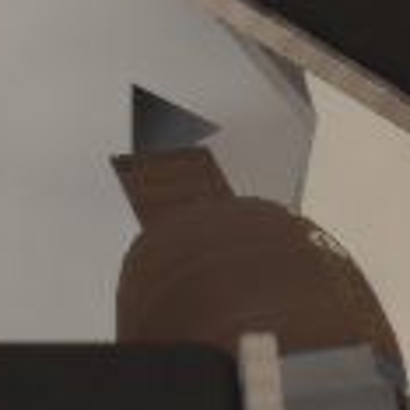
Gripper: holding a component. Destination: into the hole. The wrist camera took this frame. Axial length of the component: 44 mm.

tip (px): (156, 174)
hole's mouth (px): (162, 129)
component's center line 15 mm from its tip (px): (223, 309)
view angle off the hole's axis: 26°
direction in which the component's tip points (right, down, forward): [-0.24, -0.51, 0.83]
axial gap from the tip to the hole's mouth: 4.1 mm
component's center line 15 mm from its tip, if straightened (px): (172, 292)
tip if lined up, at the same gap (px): (166, 157)
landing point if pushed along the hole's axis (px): (152, 146)
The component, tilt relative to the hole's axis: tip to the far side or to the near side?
near side
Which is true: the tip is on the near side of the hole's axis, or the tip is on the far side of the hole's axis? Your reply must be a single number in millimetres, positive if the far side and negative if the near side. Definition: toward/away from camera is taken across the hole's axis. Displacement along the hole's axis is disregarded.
1.1
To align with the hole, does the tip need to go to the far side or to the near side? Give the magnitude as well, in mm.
near side, 1.1 mm
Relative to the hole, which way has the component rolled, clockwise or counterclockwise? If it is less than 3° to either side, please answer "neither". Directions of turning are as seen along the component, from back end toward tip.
counterclockwise
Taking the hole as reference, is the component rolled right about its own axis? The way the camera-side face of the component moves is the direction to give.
no
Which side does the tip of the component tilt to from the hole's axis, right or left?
left
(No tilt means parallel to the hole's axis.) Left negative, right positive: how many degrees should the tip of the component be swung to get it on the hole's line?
10°
